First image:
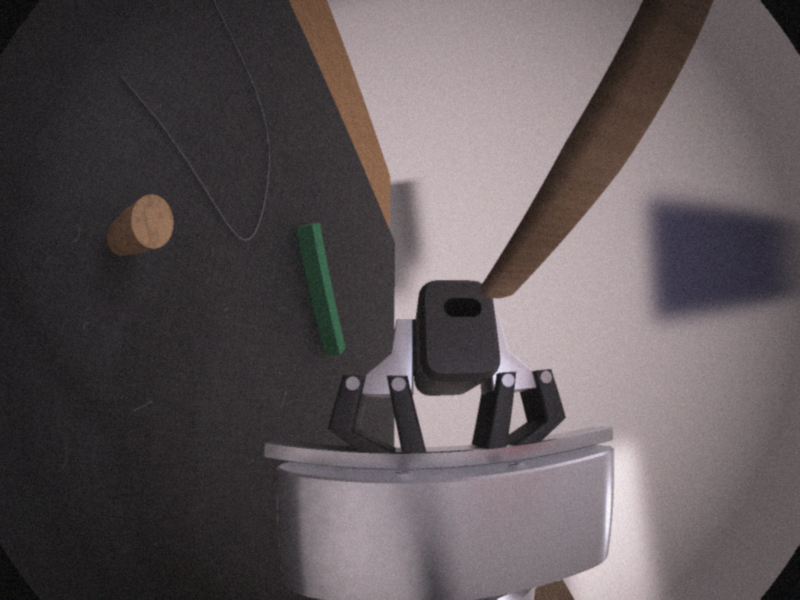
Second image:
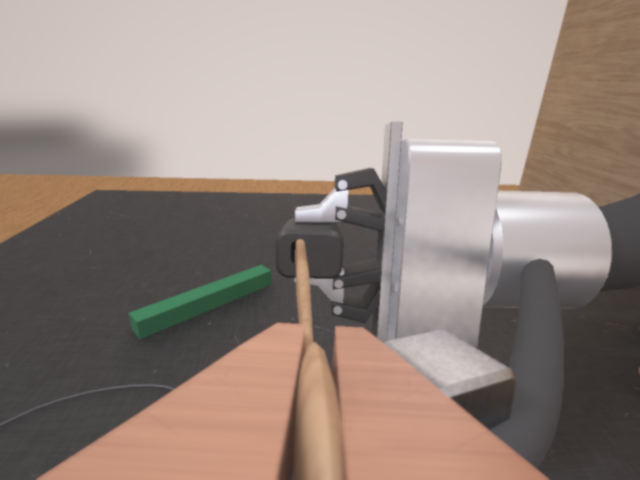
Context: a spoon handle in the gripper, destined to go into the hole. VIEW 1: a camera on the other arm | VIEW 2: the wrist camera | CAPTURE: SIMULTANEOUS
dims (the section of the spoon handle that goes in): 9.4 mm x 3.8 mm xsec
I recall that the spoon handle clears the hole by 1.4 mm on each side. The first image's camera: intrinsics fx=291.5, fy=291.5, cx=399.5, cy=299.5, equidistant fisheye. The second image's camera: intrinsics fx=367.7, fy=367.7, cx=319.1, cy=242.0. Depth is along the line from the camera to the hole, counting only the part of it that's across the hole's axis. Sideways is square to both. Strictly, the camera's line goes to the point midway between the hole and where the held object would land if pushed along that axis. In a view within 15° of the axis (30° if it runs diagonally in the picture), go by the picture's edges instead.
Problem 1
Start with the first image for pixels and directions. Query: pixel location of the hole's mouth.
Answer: x=462, y=307
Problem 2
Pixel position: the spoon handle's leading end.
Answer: x=493, y=294
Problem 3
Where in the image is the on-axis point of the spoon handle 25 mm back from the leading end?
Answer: x=529, y=248
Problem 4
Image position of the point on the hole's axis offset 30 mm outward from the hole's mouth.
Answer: x=488, y=251
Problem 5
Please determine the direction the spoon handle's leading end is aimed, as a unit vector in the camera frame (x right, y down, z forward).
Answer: [0.00, 0.34, 0.94]
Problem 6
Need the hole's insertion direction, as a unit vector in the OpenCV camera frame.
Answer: [0.00, 0.43, 0.90]
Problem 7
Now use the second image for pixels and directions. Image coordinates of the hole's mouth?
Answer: x=297, y=252
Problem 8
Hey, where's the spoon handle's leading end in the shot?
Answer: x=299, y=247
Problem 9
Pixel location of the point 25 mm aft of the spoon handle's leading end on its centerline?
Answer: x=301, y=263
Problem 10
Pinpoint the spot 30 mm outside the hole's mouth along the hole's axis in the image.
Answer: x=291, y=270
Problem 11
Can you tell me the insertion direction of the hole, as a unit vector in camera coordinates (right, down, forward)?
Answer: [0.02, -0.22, 0.98]
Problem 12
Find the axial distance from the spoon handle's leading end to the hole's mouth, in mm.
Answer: 14
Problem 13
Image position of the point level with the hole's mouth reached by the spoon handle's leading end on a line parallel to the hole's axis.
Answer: x=302, y=241
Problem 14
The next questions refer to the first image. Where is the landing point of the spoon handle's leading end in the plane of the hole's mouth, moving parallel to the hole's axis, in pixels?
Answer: x=481, y=314
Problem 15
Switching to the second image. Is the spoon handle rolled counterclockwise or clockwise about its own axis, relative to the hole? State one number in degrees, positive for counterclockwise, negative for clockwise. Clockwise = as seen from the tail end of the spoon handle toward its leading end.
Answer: -1.2
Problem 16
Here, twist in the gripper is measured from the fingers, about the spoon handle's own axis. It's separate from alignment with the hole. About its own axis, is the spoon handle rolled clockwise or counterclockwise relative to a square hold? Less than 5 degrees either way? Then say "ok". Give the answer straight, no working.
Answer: ok
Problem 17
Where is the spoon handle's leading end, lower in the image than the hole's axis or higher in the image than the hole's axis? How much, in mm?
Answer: 6 mm higher
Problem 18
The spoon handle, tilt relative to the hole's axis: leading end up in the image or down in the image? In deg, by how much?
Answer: 0.3 degrees up
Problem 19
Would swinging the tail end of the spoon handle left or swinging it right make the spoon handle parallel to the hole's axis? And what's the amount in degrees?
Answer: 5.4 degrees left
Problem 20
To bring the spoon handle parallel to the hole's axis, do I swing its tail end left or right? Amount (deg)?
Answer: 5.4 degrees left
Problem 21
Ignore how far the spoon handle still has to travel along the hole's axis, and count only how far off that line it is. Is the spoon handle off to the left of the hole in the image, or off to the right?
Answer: It's off to the right.
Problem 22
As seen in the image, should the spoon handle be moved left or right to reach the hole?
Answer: Left
